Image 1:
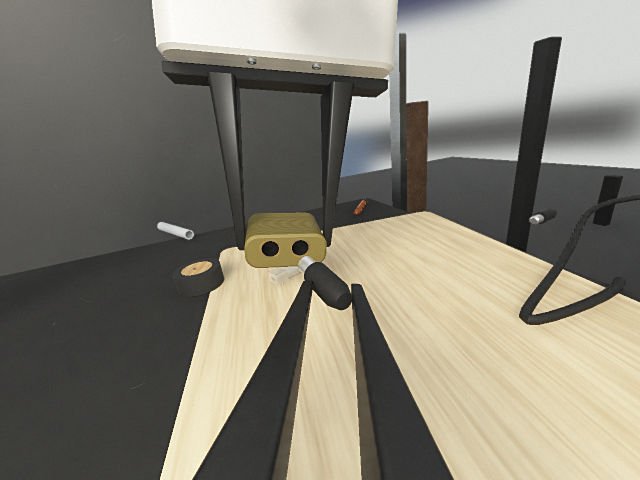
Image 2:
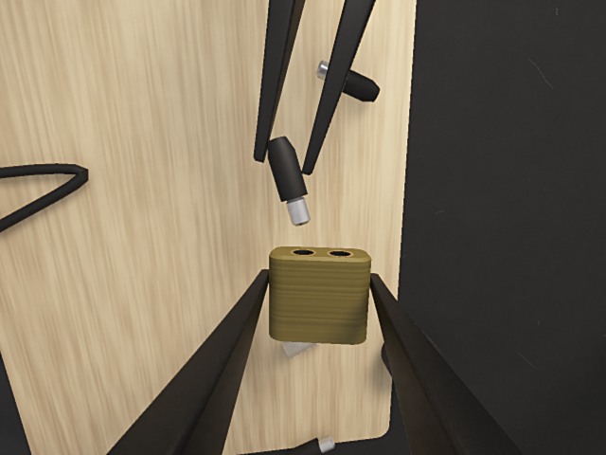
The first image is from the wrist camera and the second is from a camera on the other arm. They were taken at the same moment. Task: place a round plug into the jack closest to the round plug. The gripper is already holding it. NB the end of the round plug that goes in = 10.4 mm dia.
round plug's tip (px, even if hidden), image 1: (304, 263)
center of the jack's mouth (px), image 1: (300, 247)
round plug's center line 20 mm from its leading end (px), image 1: (320, 278)
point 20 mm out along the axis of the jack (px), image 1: (304, 262)
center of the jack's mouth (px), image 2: (303, 252)
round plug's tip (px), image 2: (302, 224)
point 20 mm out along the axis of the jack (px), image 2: (304, 213)
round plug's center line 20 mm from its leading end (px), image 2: (291, 186)
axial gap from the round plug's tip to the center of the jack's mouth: 14 mm
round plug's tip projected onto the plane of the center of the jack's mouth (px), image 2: (301, 250)
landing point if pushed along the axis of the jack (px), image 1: (301, 252)
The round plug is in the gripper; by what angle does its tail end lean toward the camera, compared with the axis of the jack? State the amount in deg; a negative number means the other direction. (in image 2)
0
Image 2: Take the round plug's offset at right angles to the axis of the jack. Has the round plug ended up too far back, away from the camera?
Yes
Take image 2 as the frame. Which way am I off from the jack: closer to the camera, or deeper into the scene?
Deeper into the scene.
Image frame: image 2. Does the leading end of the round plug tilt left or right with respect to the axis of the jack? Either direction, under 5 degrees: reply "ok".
right
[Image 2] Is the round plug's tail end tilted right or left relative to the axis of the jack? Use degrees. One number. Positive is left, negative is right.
18
